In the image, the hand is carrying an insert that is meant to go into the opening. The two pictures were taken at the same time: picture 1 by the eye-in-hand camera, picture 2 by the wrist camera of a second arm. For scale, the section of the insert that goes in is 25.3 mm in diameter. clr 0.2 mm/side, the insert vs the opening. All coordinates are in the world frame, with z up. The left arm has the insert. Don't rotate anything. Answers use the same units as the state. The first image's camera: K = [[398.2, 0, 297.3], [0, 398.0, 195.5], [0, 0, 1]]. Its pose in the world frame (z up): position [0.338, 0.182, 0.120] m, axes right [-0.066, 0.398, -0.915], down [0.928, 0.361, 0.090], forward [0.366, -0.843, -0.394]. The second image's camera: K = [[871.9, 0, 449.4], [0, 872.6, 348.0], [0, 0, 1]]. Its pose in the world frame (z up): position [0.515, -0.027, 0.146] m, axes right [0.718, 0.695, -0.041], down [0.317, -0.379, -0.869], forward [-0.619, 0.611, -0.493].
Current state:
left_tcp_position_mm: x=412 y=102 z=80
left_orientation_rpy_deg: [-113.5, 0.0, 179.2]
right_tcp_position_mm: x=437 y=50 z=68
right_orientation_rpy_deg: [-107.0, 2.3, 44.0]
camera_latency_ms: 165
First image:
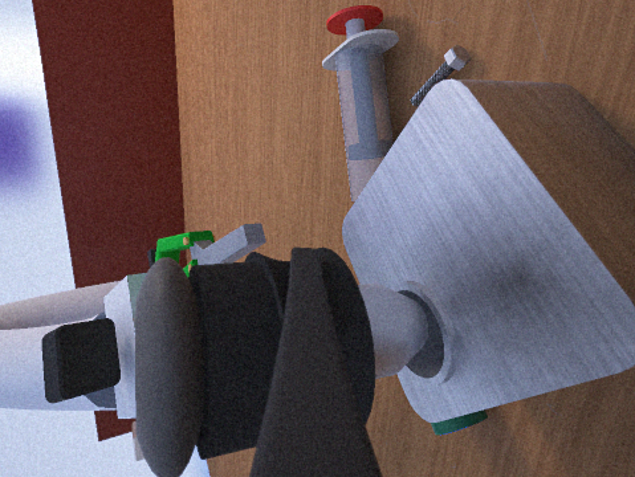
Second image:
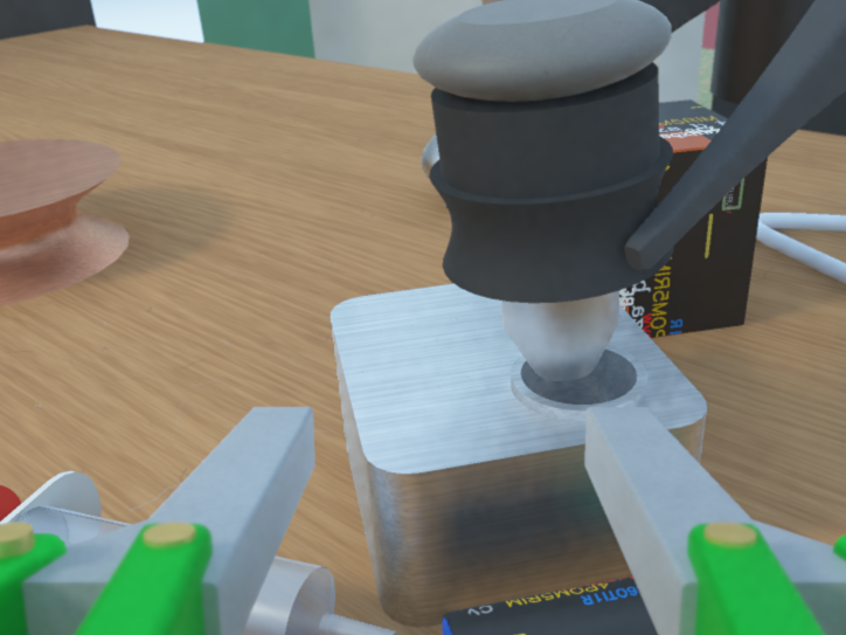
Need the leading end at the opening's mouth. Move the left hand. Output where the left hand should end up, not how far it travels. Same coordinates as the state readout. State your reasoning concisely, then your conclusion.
Now at x=412 y=102 z=80
Move by x=4 y=0 z=-1
x: 412 + 4 = 416
y: 102 + 0 = 102
z: 80 - 1 = 79
Final answer: x=416 y=102 z=79
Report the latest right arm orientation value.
[-107.0, 2.3, 44.0]
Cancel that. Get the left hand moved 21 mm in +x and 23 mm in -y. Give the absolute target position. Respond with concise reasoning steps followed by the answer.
Now at x=412 y=102 z=80
Move by x=21 y=-23 z=0
x: 412 + 21 = 433
y: 102 - 23 = 79
z: 80 + 0 = 80
Final answer: x=433 y=79 z=80
